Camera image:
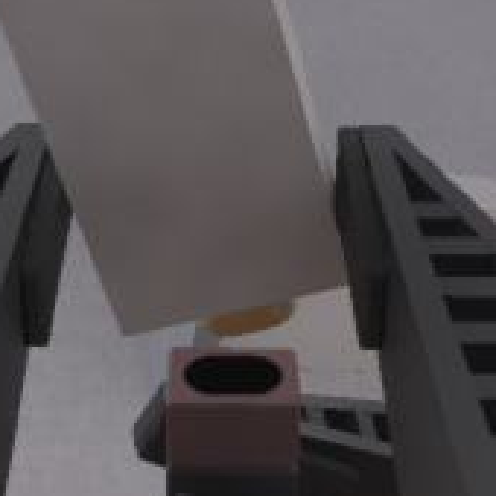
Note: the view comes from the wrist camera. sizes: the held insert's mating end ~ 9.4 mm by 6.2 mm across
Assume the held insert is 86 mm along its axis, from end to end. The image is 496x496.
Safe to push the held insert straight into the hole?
No. Tilt the held insert's back end 16.1 degrees to the right and 3.3 degrees away from the viewer, pivoting on its tip. Move the held insert 1.7 mm to the left and 2.1 mm away from the viewer. Then slide it straight in.
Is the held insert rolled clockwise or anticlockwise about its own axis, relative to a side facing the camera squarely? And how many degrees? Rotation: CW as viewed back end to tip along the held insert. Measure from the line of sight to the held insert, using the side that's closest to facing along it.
Clockwise, 9.0 degrees
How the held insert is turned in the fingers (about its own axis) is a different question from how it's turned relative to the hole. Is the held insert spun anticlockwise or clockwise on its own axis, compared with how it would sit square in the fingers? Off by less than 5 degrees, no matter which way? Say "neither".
neither
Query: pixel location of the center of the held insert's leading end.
(251, 313)
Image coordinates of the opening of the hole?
(232, 374)
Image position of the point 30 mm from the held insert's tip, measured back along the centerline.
(163, 43)
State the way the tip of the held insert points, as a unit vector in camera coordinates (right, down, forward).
[0.27, 0.84, 0.48]
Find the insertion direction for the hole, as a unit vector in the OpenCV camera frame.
[-0.01, 0.89, 0.45]
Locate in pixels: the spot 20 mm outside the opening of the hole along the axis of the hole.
(236, 201)
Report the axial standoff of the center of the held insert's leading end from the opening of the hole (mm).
8.8 mm
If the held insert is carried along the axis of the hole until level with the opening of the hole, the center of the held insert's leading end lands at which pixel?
(249, 387)
